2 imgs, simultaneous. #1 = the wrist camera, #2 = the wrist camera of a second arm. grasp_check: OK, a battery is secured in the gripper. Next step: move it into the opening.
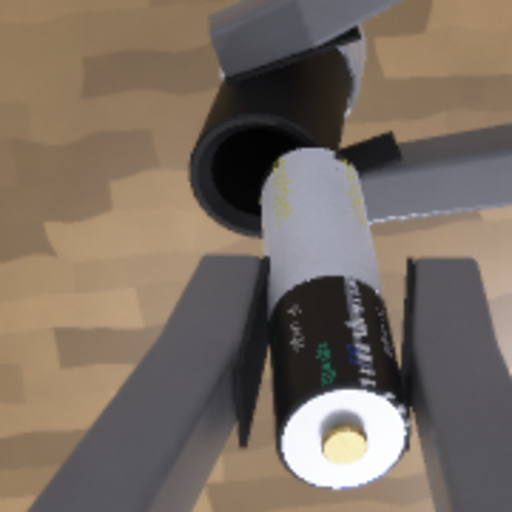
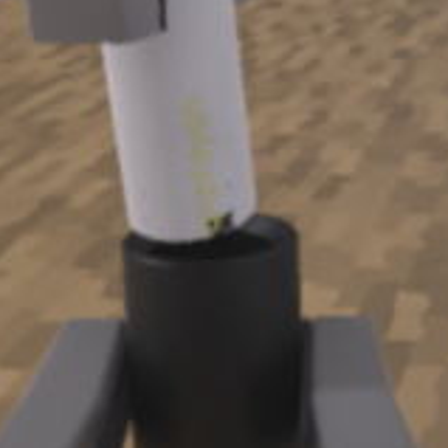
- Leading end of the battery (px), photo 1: [310, 189]
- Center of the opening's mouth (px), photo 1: [259, 178]
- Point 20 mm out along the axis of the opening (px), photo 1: [235, 256]
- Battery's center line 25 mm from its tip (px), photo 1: [324, 295]
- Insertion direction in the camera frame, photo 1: [0.05, -0.37, 0.93]
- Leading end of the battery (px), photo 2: [193, 212]
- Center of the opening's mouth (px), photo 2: [210, 235]
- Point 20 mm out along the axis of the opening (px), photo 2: [203, 71]
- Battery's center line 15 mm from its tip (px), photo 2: [176, 89]
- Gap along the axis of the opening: 5.3 mm
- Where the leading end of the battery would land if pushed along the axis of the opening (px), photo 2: [195, 258]
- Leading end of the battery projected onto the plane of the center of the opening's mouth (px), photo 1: [314, 171]
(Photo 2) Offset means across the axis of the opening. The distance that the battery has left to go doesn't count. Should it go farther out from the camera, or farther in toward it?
Farther out from the camera, 8.2 mm.
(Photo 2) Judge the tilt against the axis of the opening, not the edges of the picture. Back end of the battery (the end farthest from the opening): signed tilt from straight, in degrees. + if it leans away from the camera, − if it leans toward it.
-10°
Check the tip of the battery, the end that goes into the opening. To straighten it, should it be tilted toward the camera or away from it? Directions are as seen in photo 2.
Toward the camera
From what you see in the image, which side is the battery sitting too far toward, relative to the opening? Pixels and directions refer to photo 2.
The left
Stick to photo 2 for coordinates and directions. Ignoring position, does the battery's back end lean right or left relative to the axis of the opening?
Left
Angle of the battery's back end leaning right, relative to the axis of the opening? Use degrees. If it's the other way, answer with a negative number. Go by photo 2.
-4
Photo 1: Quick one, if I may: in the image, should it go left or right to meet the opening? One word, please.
left
